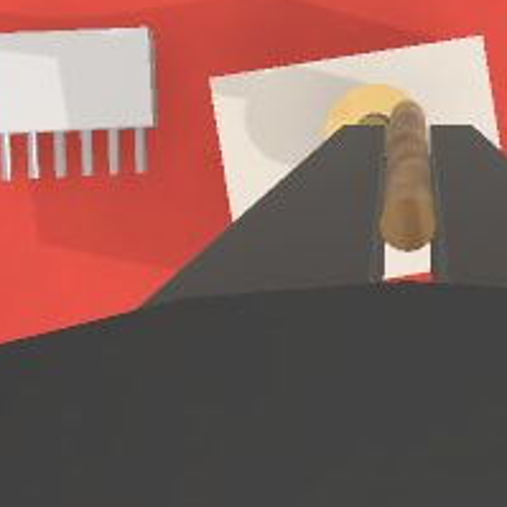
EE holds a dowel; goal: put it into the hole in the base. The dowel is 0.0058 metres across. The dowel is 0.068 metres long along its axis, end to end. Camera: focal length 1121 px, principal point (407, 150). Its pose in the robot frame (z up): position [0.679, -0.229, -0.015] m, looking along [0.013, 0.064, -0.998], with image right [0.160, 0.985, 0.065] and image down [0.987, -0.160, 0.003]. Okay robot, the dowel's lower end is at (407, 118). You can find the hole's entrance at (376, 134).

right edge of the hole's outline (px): (397, 134)
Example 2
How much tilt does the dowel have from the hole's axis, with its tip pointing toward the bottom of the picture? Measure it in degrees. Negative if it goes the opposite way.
-11
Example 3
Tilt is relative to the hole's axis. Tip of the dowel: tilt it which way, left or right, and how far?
4° to the left
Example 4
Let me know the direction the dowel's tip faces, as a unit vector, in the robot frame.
[-0.18, 0.09, -0.98]
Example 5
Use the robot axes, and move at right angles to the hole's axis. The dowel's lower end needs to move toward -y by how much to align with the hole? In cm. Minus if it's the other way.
0.5
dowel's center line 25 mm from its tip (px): (407, 146)
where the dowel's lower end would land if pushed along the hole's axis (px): (405, 119)
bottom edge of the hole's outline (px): (376, 156)
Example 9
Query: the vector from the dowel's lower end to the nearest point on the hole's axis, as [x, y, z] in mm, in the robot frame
[1.8, -5.3, 0.0]
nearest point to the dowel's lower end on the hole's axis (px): (377, 134)
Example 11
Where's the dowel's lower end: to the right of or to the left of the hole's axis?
right
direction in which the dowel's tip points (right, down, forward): [0.00, -0.19, 0.98]
